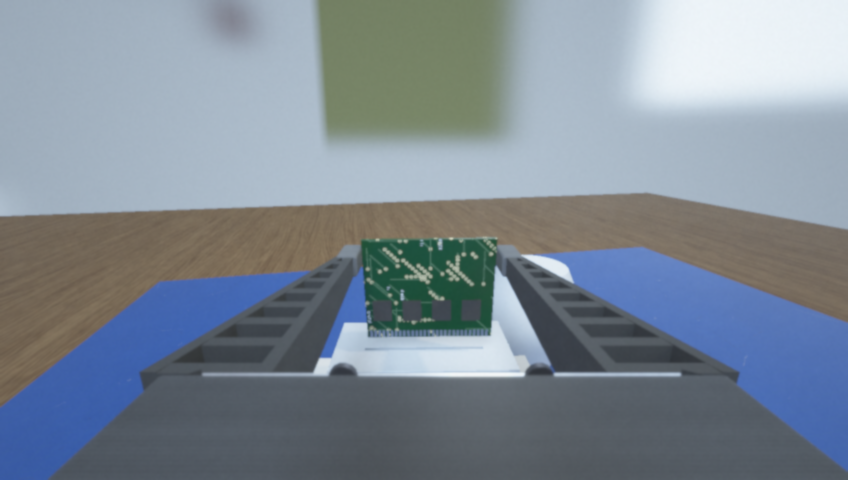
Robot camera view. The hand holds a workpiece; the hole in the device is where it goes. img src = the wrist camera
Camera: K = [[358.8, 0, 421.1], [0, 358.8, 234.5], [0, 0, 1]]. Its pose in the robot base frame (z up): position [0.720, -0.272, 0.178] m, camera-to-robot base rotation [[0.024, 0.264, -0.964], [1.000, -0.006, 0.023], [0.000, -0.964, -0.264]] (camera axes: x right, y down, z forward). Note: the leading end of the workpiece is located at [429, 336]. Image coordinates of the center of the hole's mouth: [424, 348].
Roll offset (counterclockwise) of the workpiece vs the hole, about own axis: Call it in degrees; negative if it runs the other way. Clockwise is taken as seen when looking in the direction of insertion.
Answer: -1.4

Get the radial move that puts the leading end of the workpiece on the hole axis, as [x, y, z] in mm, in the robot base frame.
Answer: [-6.3, -2.4, 0.0]

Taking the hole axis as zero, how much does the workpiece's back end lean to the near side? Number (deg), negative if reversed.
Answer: 4.6

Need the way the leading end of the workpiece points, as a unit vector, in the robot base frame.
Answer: [-0.08, 0.01, -1.00]

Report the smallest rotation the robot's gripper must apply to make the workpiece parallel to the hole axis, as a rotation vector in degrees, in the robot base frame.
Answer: [-1, -5, 0]

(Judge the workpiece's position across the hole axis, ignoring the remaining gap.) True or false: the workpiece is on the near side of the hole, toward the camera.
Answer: True

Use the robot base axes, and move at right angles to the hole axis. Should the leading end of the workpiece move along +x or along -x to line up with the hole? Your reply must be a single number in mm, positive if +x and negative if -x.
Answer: -6.3
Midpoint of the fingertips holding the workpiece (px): [428, 254]
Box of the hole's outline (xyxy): [364, 346, 483, 350]
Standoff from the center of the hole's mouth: 10.9 mm
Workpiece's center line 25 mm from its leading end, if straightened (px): [429, 289]
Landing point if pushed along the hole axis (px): [429, 355]
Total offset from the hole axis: 6.7 mm
